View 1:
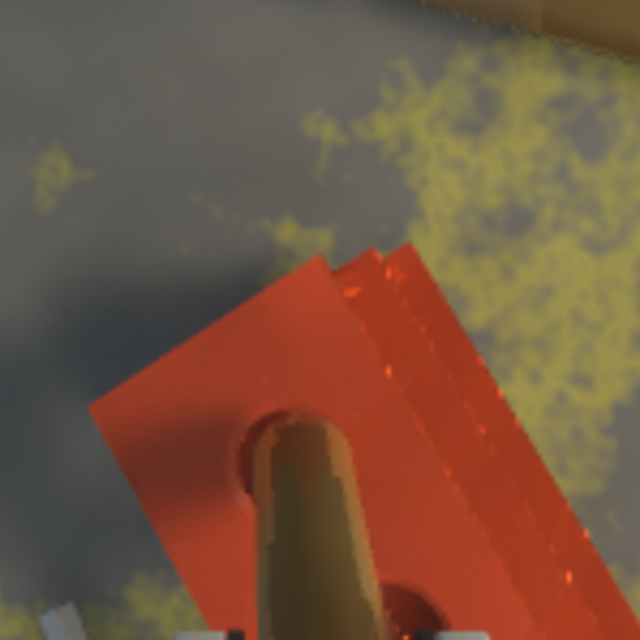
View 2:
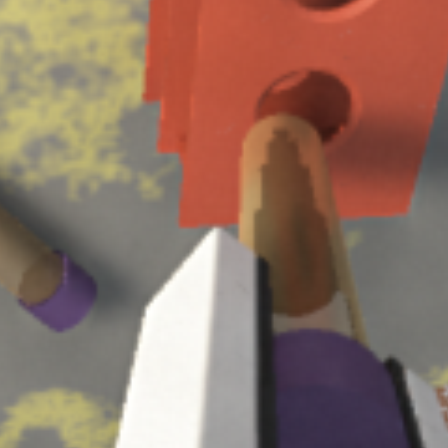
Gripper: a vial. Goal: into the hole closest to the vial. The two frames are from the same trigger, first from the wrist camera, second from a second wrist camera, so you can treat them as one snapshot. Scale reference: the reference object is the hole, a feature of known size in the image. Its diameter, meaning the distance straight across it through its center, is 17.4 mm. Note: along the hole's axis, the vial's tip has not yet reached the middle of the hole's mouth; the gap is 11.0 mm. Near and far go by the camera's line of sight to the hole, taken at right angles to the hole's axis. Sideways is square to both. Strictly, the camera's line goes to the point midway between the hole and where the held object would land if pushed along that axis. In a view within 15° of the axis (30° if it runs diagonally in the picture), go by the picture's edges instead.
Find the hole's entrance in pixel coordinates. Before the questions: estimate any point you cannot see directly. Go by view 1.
(288, 468)
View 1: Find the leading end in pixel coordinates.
(302, 458)
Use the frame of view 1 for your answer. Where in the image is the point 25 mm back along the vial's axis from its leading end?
(309, 521)
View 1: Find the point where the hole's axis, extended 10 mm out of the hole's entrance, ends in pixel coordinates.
(261, 480)
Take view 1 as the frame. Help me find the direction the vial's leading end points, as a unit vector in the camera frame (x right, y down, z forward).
[0.00, -0.20, 0.98]
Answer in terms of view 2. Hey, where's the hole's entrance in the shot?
(307, 115)
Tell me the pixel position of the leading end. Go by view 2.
(282, 152)
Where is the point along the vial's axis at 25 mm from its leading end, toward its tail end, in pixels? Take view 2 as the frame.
(287, 198)
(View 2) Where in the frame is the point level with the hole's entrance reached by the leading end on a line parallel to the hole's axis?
(266, 115)
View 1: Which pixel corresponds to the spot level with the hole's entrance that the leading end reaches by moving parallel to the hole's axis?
(329, 445)
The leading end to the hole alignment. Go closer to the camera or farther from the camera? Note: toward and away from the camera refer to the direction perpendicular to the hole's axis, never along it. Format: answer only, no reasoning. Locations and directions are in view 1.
farther
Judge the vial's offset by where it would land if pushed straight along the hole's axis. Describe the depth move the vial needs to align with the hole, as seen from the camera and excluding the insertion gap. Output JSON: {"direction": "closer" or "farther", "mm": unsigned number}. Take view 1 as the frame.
{"direction": "farther", "mm": 8}
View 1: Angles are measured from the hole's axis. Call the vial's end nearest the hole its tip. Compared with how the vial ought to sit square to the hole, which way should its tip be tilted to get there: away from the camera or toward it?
Toward it
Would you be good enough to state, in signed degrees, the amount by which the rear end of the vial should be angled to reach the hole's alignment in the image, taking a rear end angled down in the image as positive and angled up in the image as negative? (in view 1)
-18°
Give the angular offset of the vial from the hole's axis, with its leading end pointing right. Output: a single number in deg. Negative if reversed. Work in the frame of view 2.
4
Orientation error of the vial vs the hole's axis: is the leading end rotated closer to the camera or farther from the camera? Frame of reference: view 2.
farther
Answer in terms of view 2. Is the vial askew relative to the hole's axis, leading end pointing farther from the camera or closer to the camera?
farther
